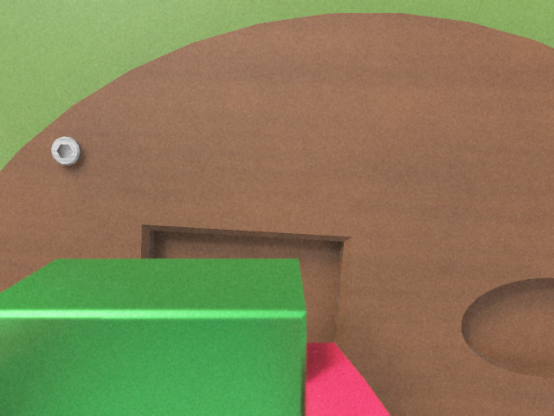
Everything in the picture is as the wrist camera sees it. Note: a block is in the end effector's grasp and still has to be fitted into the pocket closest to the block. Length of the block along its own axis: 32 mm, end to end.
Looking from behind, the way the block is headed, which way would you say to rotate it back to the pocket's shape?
Clockwise.
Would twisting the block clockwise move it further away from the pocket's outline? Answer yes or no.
No
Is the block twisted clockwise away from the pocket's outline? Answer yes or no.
No
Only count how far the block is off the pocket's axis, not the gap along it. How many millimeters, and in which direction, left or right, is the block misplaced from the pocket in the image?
11 mm, left
